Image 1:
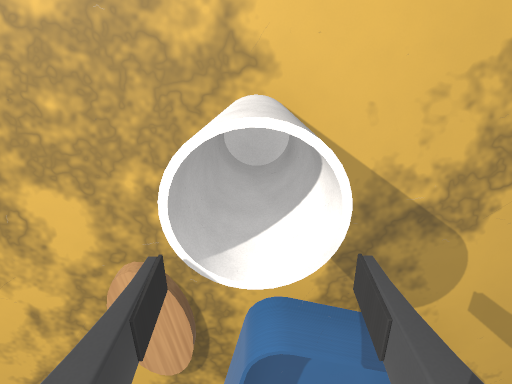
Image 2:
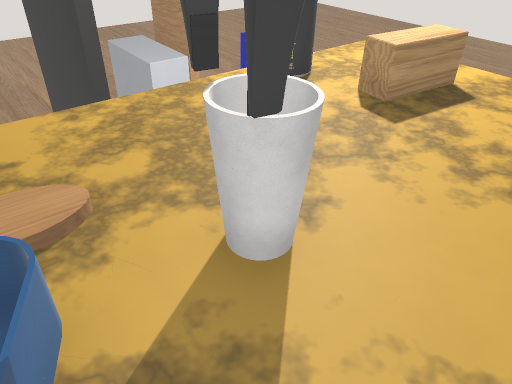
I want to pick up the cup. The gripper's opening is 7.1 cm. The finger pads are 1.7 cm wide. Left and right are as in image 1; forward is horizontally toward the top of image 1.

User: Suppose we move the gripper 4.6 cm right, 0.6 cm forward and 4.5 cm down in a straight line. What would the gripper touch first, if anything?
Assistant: The cup
